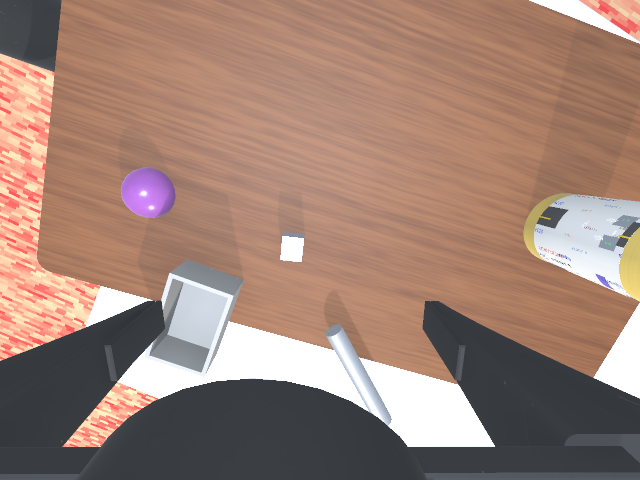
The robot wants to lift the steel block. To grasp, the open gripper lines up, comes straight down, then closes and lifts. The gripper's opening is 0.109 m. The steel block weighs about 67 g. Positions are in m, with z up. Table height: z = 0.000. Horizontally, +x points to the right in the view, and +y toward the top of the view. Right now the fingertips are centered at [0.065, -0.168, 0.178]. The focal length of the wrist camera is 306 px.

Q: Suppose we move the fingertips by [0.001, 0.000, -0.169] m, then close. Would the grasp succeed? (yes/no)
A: no

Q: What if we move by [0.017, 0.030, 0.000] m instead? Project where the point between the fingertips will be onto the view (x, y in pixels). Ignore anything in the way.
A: [334, 246]

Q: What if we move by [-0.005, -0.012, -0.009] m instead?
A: [284, 328]
